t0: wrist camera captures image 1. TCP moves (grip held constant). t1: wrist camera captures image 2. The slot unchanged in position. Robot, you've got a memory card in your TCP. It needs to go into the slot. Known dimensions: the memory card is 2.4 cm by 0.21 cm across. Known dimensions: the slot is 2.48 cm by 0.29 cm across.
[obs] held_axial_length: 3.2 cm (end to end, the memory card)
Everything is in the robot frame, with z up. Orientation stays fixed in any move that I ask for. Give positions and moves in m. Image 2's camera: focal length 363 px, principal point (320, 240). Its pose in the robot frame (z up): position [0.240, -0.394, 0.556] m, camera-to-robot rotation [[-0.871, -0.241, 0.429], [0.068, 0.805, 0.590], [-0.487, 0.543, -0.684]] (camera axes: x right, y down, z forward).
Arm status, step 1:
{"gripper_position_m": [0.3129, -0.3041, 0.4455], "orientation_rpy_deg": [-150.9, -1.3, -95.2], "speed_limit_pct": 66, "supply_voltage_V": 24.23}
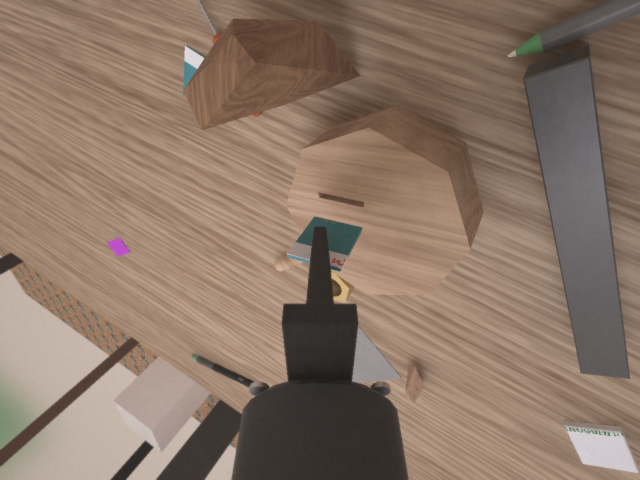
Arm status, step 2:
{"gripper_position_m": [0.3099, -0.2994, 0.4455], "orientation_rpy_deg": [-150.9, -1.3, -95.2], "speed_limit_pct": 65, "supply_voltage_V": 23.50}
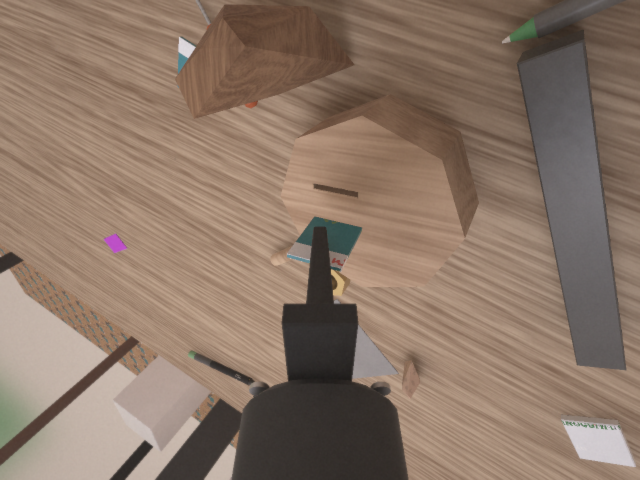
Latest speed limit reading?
65%
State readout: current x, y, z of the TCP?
[0.3099, -0.2994, 0.4455]
